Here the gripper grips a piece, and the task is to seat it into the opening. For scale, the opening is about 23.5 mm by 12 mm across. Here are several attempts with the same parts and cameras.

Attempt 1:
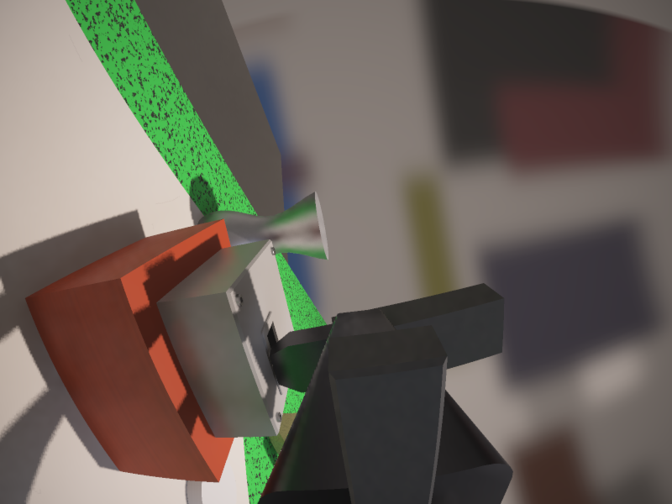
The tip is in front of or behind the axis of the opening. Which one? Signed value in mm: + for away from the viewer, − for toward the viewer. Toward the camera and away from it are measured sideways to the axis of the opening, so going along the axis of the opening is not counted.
-8
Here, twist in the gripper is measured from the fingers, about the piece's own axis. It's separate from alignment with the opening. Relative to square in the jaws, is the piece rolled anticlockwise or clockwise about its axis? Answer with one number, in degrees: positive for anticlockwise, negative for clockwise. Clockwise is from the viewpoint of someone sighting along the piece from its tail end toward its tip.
-2
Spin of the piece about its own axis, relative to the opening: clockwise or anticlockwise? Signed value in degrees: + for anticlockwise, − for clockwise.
0
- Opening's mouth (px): [277, 352]

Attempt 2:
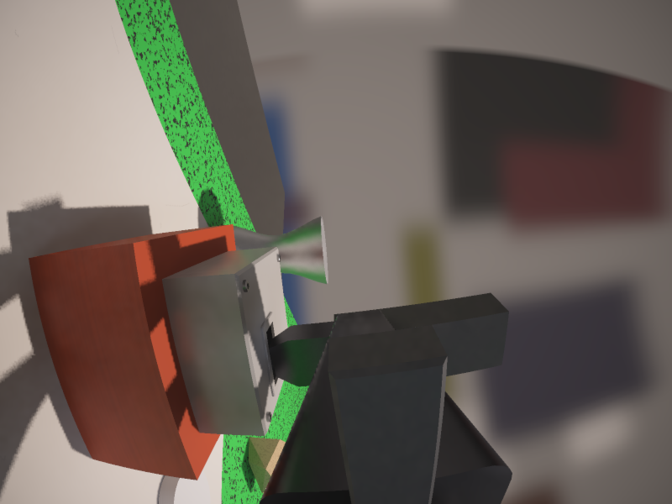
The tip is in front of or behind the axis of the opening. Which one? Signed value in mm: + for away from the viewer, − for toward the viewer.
-5
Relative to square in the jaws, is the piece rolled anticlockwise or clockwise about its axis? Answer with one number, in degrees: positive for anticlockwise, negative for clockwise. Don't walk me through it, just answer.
0
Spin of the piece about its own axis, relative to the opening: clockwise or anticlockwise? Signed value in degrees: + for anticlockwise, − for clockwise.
10
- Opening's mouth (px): [273, 353]

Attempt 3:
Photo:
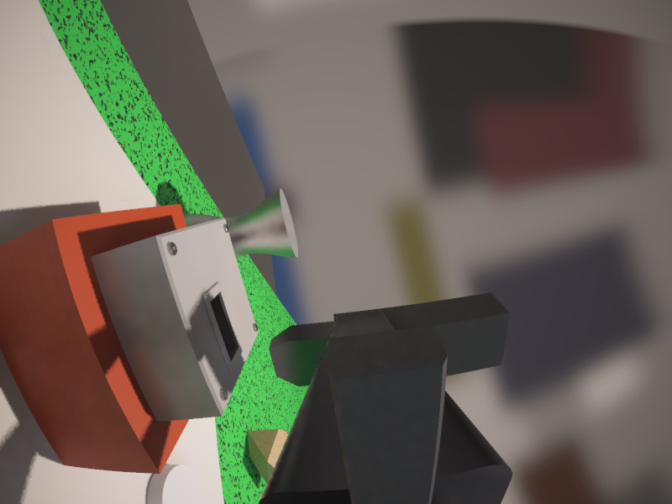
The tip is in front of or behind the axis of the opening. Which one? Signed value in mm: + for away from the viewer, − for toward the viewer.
11
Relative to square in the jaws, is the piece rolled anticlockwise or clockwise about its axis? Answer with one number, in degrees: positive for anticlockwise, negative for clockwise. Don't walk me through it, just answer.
2
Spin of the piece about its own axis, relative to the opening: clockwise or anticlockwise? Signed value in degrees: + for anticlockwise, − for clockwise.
9
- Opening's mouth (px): [225, 325]

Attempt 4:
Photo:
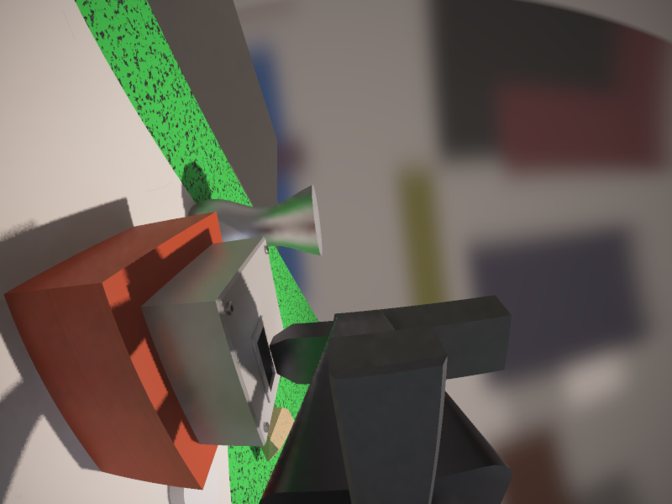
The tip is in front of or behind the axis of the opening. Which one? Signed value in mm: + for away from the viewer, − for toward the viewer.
3
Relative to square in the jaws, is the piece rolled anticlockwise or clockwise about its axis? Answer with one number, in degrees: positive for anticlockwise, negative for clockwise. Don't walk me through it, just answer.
0
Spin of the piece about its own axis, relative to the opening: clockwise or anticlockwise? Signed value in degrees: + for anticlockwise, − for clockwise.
0
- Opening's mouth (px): [267, 359]

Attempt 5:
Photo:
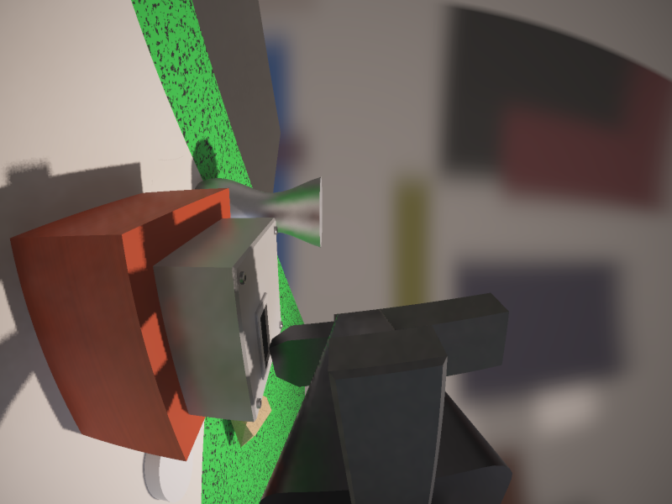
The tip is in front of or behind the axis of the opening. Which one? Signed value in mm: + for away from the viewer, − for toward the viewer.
-1
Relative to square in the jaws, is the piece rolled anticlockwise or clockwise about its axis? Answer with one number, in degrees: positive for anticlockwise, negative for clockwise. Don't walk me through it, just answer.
0
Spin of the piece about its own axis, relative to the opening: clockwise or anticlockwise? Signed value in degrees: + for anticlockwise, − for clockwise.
0
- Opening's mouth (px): [266, 336]

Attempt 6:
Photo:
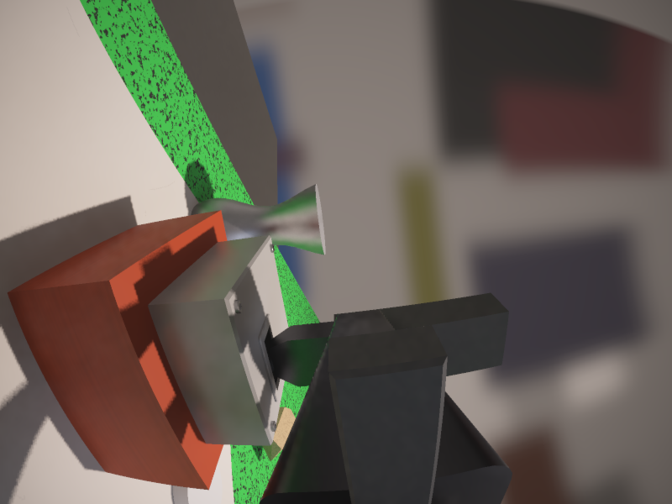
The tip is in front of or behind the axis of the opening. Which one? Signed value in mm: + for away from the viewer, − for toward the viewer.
0
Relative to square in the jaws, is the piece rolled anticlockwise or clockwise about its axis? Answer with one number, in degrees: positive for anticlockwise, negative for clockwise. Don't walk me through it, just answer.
0
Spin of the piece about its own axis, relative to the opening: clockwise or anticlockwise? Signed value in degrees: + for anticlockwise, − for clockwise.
0
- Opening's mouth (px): [273, 358]

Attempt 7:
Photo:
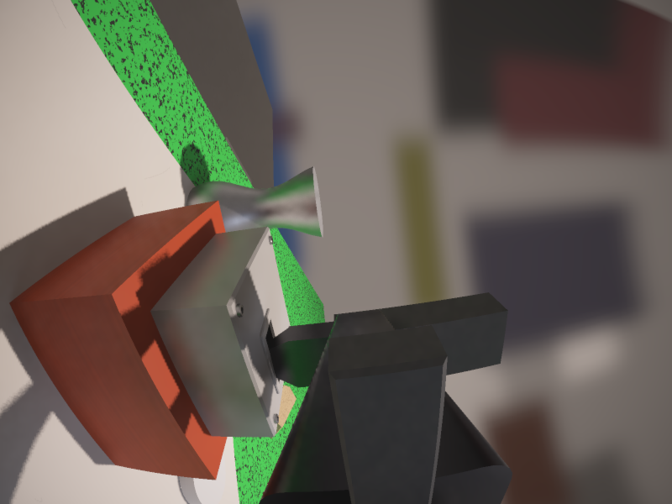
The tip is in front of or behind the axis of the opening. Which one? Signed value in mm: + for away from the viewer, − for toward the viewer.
-4
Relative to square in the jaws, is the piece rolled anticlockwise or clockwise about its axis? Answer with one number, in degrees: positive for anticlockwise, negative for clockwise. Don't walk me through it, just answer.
0
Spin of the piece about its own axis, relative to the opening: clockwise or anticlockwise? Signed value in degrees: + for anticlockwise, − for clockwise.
-5
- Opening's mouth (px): [274, 351]

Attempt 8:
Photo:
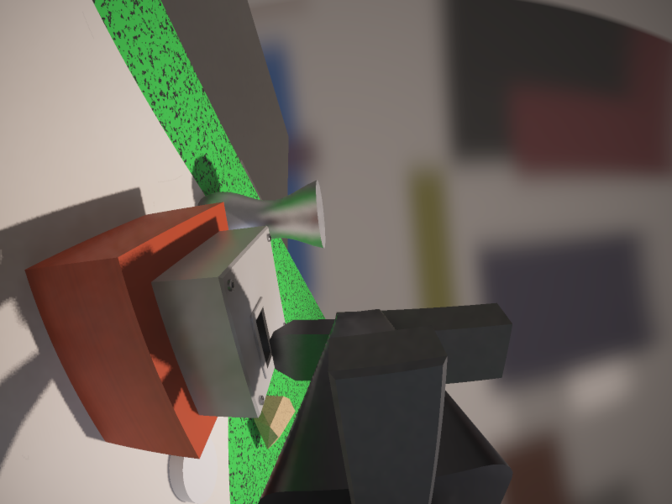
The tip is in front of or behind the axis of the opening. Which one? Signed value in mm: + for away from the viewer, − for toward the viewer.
-8
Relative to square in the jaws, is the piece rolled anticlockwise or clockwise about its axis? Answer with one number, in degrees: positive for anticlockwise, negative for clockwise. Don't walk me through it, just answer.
0
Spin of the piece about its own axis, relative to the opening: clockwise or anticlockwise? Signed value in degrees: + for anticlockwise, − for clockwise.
0
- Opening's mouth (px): [265, 337]
